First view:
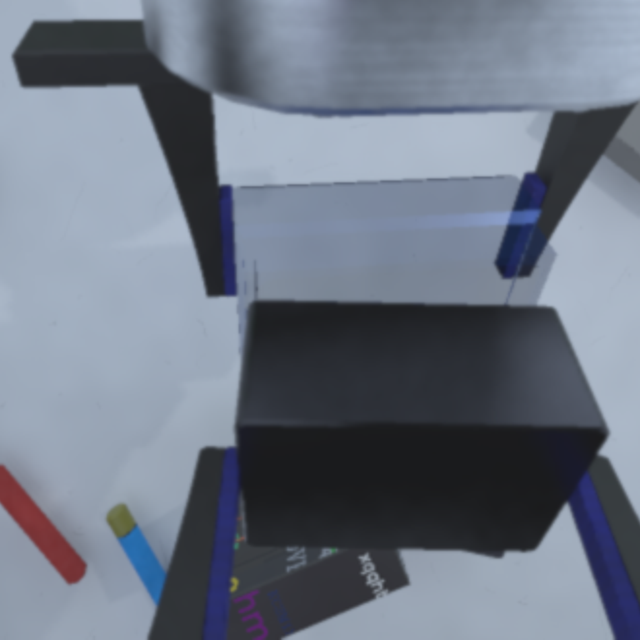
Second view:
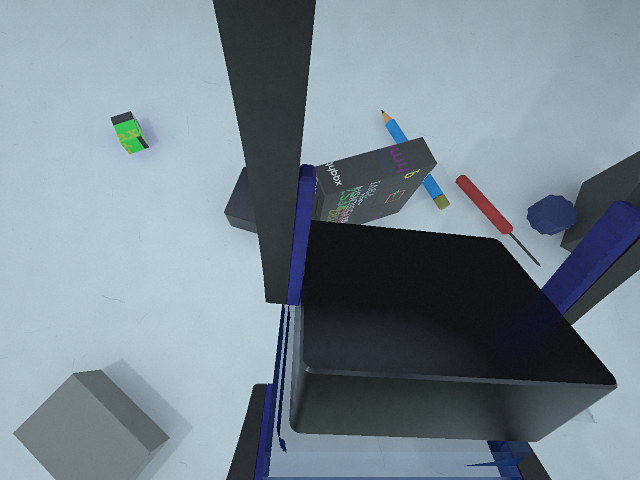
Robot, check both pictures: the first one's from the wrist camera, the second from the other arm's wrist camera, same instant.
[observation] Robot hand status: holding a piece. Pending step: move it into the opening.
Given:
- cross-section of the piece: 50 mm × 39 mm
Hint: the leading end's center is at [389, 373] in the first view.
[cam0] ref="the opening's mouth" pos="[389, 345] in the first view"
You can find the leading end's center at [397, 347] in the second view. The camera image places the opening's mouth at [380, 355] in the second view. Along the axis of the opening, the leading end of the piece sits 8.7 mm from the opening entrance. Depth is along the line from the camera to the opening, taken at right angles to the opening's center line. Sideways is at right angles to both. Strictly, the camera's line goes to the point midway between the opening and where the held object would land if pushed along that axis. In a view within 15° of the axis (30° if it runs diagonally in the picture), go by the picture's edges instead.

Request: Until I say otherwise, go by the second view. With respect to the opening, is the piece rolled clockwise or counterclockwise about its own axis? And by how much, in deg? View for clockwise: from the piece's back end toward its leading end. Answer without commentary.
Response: counterclockwise, 1 degree
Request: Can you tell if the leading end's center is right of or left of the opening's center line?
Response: right
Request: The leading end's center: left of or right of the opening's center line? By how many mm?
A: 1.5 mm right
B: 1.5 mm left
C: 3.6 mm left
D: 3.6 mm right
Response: D
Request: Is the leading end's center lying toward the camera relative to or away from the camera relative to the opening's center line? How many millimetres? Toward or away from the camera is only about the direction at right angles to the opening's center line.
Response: toward, 2.1 mm
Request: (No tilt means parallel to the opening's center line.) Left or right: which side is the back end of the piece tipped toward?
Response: Right
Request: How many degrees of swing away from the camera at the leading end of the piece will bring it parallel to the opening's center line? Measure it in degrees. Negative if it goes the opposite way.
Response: 3
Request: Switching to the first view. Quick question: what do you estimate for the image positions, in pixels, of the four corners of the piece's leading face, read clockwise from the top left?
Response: [249, 299], [556, 305], [501, 433], [256, 428]
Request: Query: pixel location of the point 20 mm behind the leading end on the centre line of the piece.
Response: [404, 487]
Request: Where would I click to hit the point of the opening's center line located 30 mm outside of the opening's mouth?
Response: [435, 503]
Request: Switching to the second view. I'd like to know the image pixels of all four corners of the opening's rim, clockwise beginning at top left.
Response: [289, 297], [449, 297], [516, 441], [275, 441]
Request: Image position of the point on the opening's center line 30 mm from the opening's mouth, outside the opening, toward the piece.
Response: [399, 272]
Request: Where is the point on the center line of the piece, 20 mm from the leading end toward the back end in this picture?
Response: [426, 289]
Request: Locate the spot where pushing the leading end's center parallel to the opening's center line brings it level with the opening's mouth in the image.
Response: [391, 366]
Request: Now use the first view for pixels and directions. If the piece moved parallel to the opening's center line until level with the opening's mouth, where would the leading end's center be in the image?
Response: [379, 335]
